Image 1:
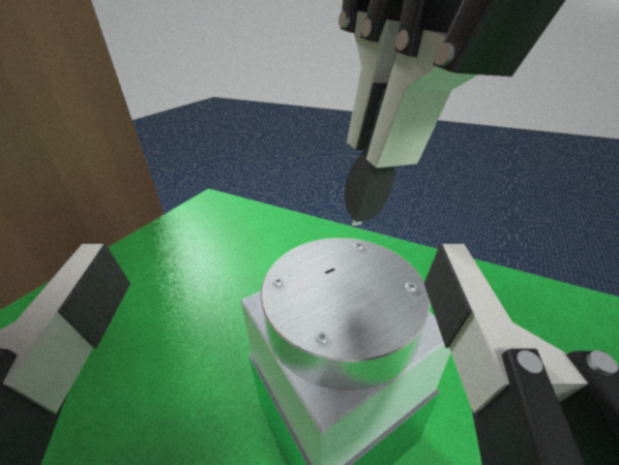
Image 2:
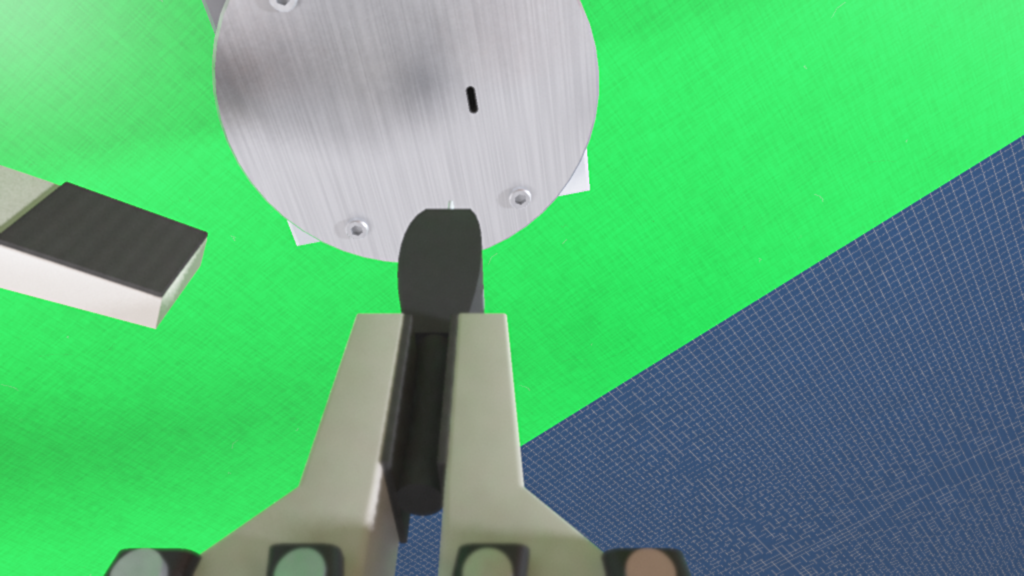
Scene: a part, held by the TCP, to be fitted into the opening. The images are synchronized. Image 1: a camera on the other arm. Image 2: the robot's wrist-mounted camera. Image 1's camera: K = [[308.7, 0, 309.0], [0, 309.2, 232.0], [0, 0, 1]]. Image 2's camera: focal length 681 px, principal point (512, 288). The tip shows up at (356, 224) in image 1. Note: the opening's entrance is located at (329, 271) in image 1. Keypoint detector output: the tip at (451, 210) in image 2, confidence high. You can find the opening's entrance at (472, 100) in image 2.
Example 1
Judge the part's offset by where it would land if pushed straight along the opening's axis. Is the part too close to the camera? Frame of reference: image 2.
No.
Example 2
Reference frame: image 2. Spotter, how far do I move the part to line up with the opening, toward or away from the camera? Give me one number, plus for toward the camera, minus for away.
+8 mm
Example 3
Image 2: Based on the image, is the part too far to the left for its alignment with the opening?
Yes
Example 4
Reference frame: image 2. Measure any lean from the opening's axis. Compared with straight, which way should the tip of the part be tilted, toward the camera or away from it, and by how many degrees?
Away from the camera, 6°
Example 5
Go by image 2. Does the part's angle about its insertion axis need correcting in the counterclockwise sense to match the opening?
Yes.
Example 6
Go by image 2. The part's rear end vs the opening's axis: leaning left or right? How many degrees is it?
Left, 9 degrees
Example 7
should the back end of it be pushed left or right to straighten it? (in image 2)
right
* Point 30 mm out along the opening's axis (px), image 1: (330, 220)
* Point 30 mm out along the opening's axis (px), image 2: (488, 163)
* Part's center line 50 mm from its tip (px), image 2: (425, 448)
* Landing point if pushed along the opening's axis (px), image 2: (441, 143)
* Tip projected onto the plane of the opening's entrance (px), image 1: (352, 273)
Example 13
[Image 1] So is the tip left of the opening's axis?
No
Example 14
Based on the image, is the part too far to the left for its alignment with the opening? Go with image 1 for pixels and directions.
No
